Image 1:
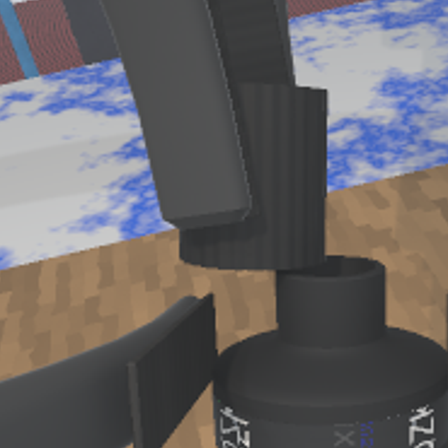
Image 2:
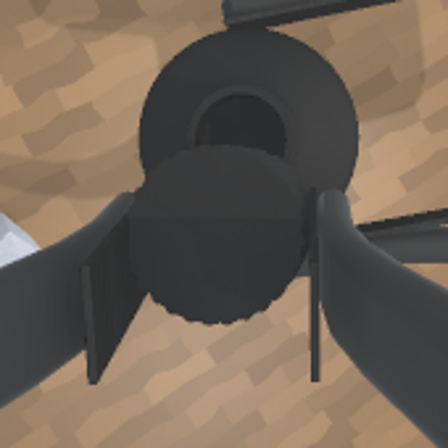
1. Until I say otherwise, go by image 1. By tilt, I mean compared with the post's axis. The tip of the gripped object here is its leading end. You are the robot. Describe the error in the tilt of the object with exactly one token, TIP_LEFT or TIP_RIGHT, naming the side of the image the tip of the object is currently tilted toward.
TIP_LEFT
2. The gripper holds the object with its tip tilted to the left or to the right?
The tip is tilted to the left.
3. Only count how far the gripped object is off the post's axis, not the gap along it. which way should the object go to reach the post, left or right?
right
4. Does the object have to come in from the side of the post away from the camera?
Yes
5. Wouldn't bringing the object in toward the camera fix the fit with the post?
Yes
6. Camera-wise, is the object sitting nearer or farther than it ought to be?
farther
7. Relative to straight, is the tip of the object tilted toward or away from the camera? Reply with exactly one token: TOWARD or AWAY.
TOWARD
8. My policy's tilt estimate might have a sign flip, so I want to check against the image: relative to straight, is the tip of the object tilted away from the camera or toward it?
The tip is tilted toward the camera.
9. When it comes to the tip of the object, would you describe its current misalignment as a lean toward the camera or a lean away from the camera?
Toward
